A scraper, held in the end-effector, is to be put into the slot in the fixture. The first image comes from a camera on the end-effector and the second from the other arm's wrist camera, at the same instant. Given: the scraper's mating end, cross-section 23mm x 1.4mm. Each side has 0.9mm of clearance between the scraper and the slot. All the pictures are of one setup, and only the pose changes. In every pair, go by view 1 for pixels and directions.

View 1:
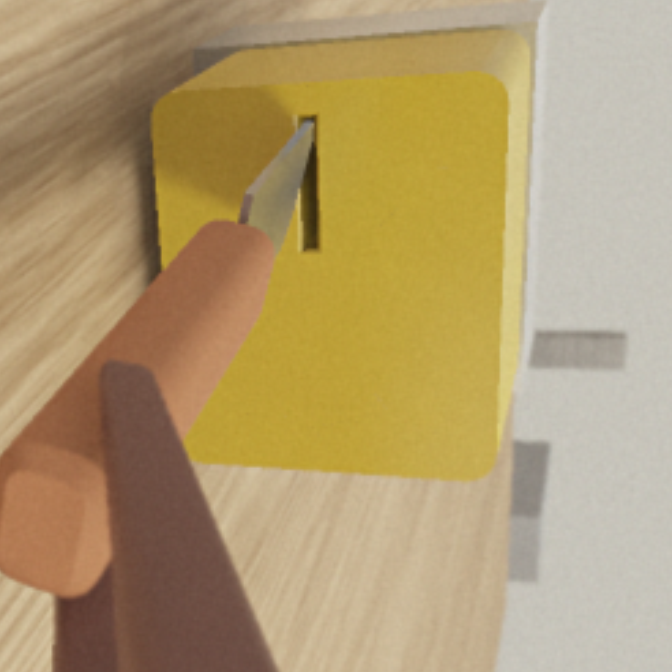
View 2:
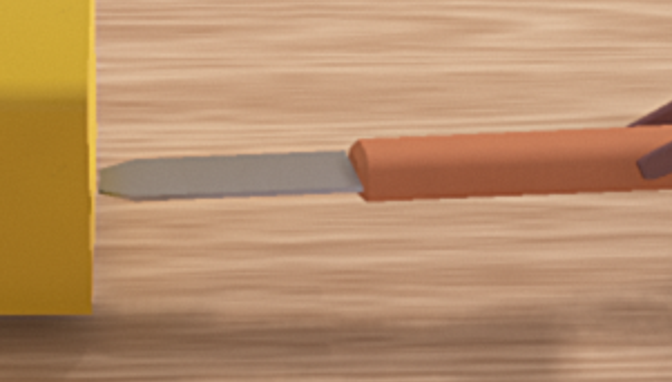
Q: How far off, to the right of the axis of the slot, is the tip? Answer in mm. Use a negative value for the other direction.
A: -1.1

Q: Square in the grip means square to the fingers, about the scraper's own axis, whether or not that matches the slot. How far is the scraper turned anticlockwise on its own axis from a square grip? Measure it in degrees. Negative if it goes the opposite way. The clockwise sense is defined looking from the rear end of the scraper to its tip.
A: 5.2

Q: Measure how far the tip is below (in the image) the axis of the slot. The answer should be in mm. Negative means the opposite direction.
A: -2.1

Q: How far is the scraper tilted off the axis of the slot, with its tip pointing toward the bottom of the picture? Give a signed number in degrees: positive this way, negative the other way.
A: -0.1
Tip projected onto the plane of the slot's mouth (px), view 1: (303, 173)
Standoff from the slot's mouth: 1.7 mm

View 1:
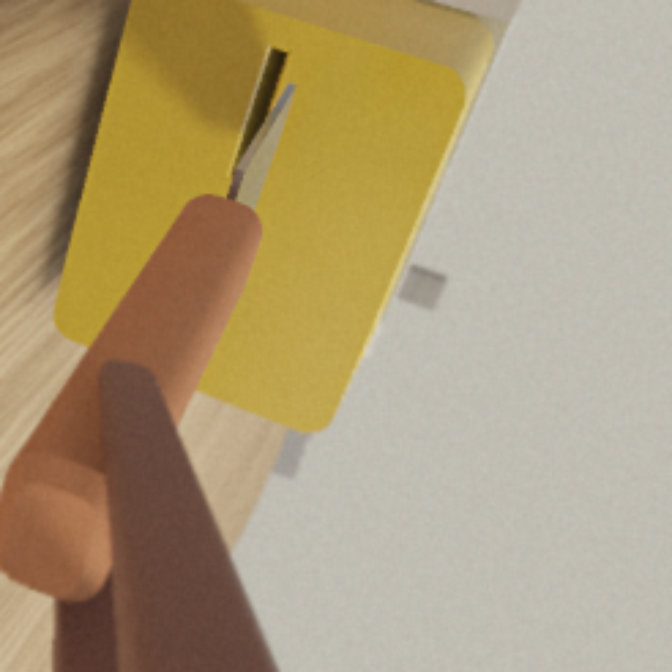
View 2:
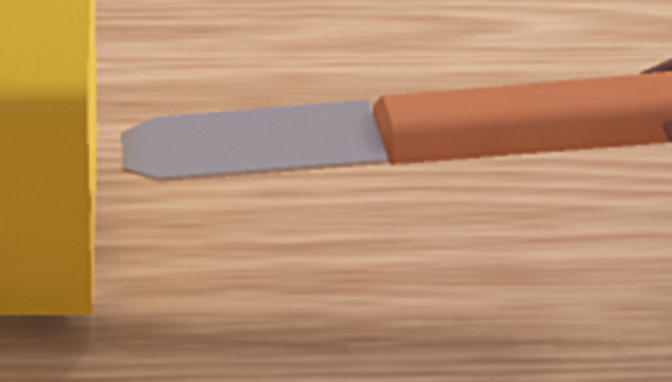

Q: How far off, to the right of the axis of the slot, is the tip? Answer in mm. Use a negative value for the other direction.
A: 5.6

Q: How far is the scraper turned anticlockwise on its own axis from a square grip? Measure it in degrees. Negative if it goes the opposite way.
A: 0.2

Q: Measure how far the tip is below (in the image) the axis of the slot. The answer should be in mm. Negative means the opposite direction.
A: 1.3

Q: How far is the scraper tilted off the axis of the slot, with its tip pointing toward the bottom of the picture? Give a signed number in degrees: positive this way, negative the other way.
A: -1.8
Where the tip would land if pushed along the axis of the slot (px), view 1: (286, 127)
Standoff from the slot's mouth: 6.7 mm
